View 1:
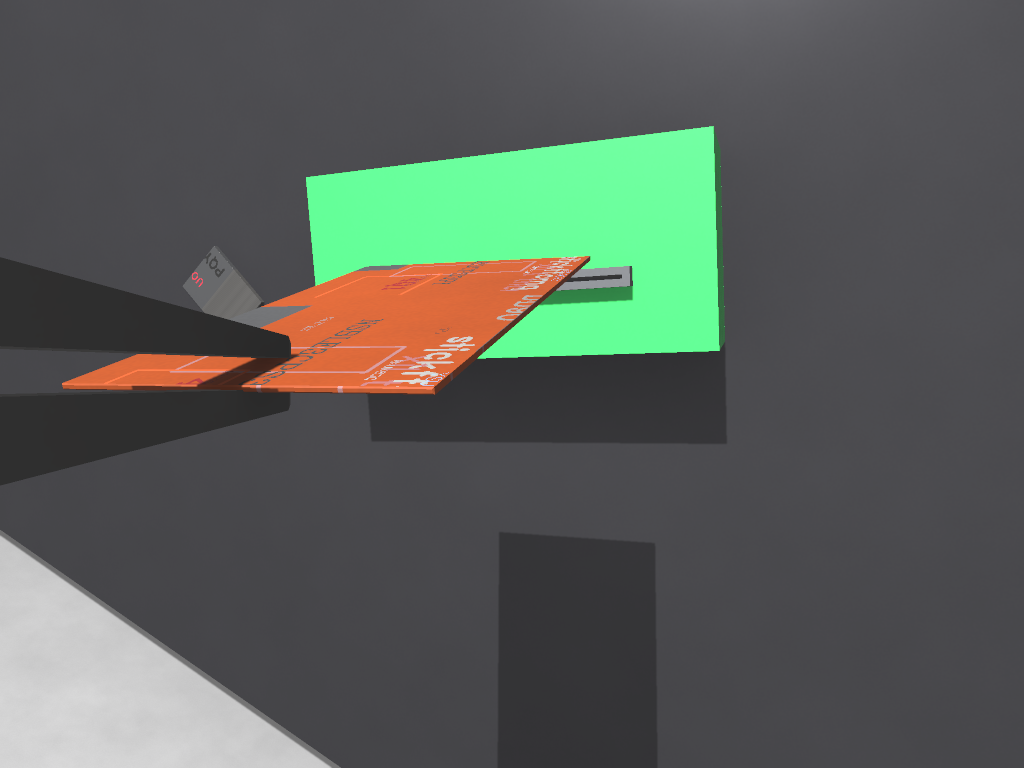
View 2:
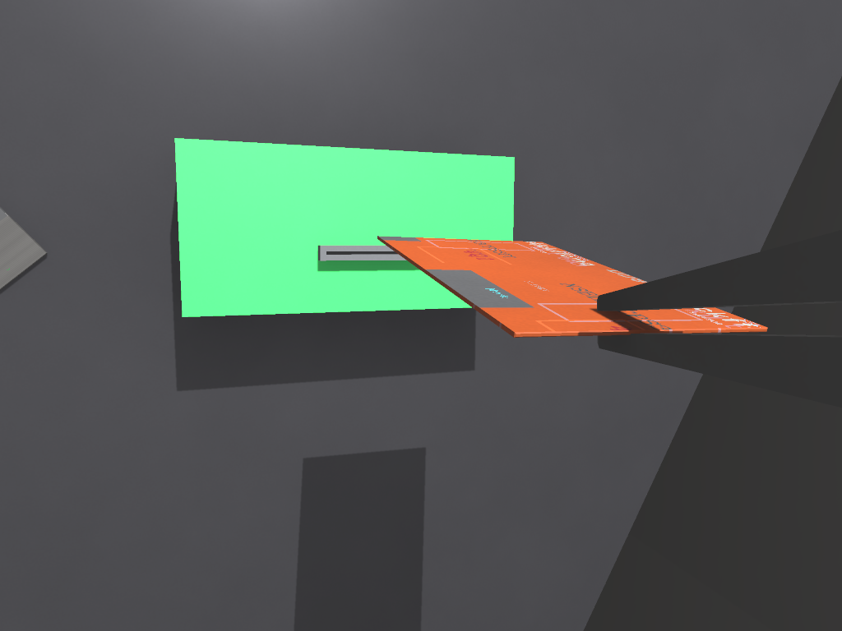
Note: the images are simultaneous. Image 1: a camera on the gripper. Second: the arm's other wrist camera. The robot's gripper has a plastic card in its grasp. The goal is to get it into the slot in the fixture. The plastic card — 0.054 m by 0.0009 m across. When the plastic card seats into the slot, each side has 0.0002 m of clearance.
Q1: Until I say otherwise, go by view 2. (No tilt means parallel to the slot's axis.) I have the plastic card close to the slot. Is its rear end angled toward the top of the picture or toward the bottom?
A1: Bottom
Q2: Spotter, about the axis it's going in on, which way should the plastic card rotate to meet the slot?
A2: Counterclockwise
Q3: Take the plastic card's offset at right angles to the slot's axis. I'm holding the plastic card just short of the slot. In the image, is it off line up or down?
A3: up
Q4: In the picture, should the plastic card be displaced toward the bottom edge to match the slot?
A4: Yes
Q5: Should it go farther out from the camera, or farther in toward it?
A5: Farther in toward the camera, 4 mm.
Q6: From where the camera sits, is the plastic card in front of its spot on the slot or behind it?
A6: behind
